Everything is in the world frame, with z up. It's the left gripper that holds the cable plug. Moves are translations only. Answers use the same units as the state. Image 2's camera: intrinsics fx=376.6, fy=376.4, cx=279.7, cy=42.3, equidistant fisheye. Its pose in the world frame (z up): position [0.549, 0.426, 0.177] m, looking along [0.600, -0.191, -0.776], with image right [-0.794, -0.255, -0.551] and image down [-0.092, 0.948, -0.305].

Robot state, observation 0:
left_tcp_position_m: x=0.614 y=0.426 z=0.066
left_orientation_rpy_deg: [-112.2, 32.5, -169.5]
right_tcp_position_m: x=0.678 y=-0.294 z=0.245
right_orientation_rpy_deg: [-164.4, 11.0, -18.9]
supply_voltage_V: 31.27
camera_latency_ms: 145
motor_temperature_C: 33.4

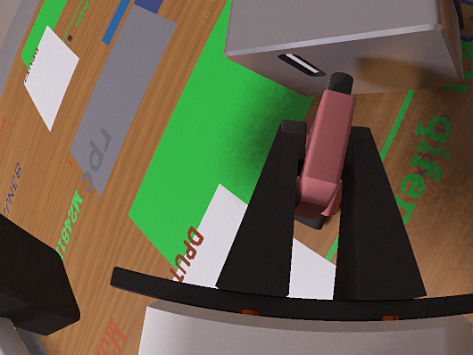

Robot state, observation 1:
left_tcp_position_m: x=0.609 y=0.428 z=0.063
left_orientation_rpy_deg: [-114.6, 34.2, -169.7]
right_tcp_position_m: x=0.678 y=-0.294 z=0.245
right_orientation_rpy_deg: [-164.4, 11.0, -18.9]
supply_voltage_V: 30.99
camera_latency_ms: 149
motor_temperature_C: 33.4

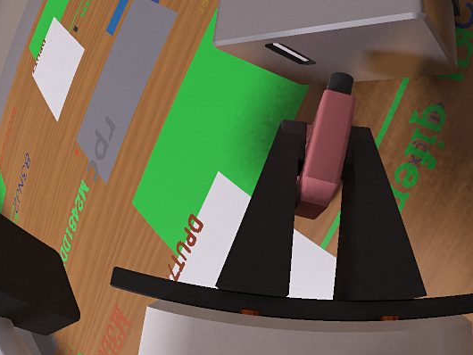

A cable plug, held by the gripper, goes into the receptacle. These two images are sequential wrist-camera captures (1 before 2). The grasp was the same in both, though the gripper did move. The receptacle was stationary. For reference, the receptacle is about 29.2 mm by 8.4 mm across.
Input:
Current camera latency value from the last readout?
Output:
149 ms
